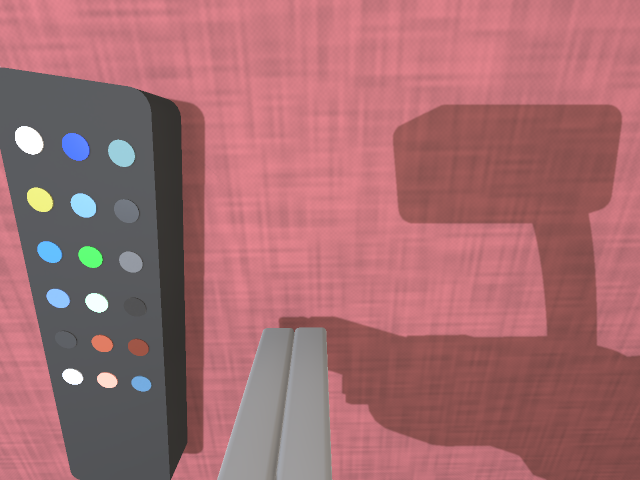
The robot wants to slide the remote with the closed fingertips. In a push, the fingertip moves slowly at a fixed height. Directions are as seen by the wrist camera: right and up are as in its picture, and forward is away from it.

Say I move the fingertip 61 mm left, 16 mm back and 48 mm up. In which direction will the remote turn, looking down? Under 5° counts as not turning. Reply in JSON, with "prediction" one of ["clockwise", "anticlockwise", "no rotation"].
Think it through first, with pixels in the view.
The push goes from (295, 348) to (98, 217).
In the view, it goes mostly left.
The center of mass is at (118, 319).
The push's line passes above the center of mass.
Pushing left, above the center of mass, turns it counterclockwise.
Answer: {"prediction": "anticlockwise"}
